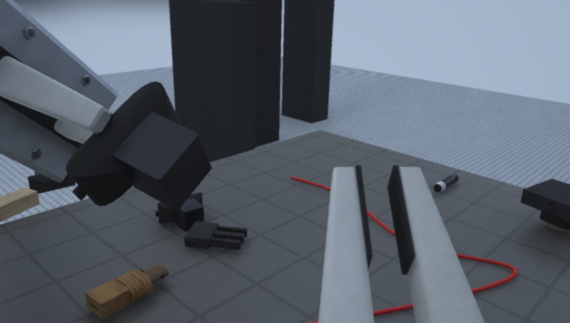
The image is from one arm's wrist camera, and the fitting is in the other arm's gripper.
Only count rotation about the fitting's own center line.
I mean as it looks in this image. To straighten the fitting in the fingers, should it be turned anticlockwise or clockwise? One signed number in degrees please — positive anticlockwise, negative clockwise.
14
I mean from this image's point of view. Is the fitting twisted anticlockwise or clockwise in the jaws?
clockwise
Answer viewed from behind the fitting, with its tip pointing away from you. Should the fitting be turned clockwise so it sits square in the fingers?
yes
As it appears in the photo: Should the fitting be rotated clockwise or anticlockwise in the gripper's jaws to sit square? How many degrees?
anticlockwise, 14°
